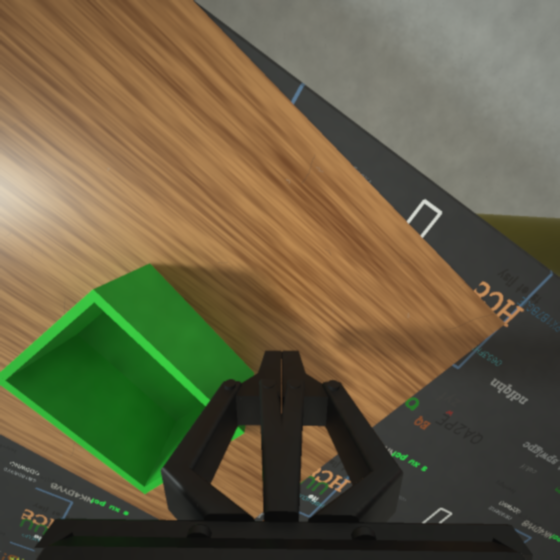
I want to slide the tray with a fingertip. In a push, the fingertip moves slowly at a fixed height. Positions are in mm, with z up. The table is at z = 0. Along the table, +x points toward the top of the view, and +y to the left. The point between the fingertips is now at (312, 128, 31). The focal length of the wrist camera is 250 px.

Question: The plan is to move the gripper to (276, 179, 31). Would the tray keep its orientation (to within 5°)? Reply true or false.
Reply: false
